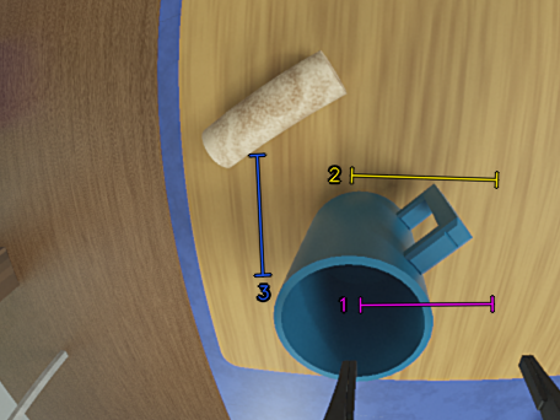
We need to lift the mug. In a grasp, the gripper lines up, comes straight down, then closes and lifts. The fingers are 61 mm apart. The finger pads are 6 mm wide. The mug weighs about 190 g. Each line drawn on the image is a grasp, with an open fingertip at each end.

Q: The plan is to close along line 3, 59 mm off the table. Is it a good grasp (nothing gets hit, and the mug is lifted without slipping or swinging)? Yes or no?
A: No
